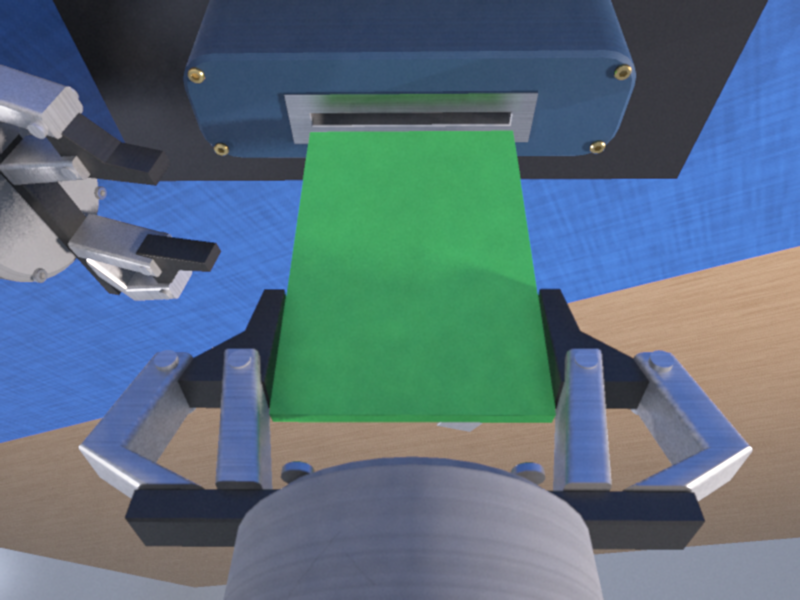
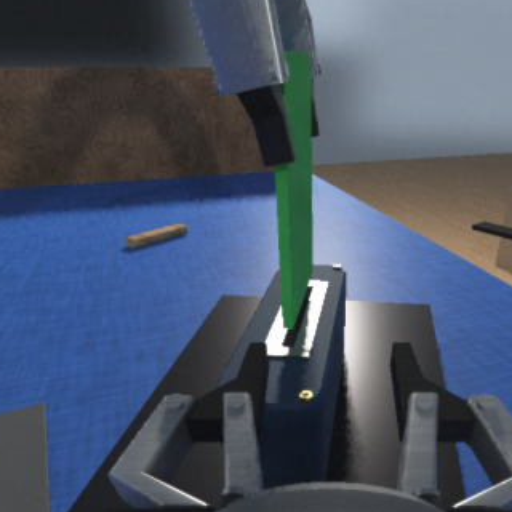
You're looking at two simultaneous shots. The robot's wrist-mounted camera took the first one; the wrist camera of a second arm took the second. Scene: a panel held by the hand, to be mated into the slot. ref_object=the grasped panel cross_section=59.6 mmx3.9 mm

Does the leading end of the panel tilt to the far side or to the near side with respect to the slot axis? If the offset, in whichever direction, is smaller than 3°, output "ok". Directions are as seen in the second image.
ok
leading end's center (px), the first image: (411, 136)
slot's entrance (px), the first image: (410, 119)
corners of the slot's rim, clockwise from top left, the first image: (310, 113), (511, 112), (509, 124), (312, 126)
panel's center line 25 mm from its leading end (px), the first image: (411, 197)
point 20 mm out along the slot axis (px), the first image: (410, 165)
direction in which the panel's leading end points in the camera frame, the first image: [0.01, -0.82, 0.57]
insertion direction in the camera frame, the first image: [0.01, -0.83, 0.56]
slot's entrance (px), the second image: (299, 312)
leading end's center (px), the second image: (299, 297)
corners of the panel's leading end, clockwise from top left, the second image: (304, 272), (313, 272), (292, 329), (282, 329)
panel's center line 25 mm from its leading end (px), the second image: (298, 240)
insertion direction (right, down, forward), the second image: [0.00, 0.86, 0.51]
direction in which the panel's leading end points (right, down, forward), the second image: [0.00, 0.86, 0.51]
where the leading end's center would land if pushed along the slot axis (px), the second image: (300, 312)
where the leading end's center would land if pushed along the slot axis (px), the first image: (411, 120)
